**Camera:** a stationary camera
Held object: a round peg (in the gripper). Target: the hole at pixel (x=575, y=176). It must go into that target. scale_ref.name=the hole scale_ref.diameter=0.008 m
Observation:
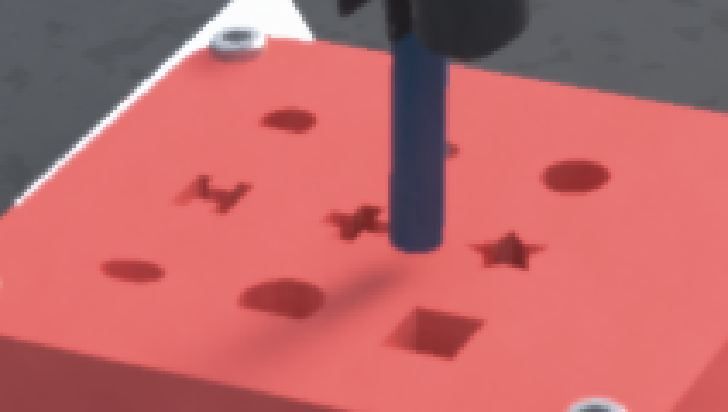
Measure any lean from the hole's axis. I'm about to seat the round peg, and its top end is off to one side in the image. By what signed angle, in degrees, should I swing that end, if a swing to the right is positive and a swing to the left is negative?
-4°
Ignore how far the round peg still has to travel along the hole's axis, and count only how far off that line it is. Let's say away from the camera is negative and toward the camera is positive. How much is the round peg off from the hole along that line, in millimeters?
+16 mm
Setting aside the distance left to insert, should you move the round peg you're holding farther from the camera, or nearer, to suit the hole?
Farther
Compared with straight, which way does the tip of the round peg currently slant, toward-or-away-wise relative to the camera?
Away from the camera
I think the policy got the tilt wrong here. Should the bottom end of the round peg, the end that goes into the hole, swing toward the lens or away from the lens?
toward
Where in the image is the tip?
(416, 238)
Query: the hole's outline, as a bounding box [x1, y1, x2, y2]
[539, 159, 610, 194]
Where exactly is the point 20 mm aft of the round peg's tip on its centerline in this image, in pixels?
(419, 80)
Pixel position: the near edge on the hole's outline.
(576, 194)
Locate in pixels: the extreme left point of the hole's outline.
(539, 178)
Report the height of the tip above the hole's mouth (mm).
3 mm
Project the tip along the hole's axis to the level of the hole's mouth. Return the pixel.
(417, 258)
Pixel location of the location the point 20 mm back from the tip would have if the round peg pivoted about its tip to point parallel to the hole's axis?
(405, 73)
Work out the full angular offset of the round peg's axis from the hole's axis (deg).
6°
